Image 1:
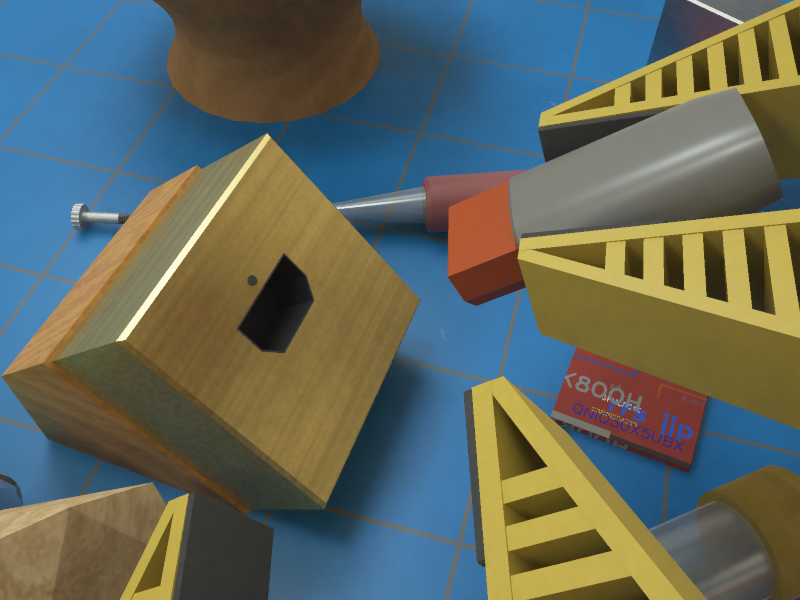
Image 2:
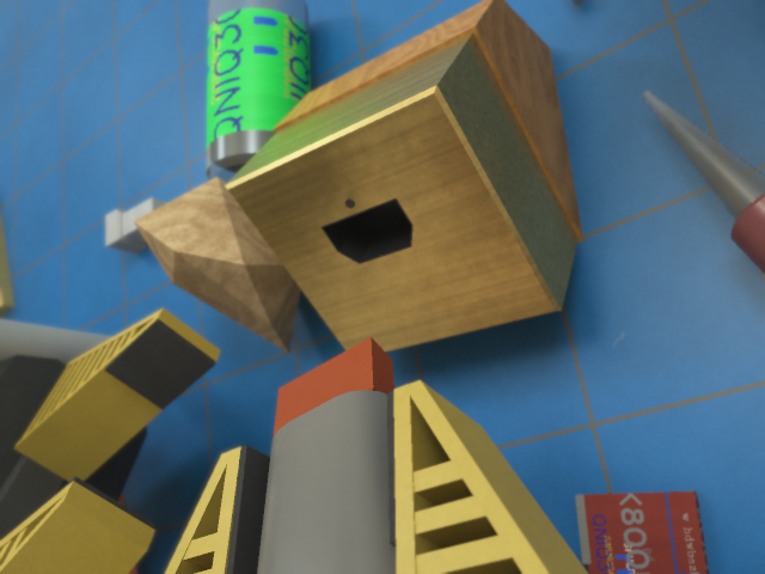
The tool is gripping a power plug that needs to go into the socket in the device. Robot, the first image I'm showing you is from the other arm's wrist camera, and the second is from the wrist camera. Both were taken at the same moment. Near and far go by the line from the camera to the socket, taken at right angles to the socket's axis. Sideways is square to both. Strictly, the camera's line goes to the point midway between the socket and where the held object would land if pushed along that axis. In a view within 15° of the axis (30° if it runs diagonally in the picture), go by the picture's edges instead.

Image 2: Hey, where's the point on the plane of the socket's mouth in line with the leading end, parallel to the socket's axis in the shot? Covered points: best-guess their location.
[412, 248]

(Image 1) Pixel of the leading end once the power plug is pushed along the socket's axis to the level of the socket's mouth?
[315, 302]

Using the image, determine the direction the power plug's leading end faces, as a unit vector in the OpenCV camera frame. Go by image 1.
[-0.86, 0.34, 0.37]

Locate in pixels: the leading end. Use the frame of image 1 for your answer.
[461, 261]

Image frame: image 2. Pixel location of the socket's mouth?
[371, 234]

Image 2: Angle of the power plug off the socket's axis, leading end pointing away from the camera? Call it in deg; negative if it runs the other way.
13

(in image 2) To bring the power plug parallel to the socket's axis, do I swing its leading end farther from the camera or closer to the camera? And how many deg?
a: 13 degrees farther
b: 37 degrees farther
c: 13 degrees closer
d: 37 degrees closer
c

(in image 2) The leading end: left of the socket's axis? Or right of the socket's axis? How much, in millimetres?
9 mm right

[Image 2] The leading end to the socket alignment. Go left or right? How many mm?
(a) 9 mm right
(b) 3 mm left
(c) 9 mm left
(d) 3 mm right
c

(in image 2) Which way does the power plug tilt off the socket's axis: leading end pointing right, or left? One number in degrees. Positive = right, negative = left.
-18

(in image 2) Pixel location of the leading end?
[342, 380]

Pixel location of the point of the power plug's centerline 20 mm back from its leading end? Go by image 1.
[574, 215]

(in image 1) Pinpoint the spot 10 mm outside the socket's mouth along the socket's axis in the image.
[313, 298]

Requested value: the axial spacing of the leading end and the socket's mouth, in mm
38

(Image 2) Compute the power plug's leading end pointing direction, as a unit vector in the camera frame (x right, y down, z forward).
[-0.04, -0.58, 0.81]

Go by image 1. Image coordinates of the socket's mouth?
[280, 308]

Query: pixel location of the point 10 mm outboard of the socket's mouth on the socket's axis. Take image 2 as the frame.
[353, 262]

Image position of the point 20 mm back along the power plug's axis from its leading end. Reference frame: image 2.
[341, 477]
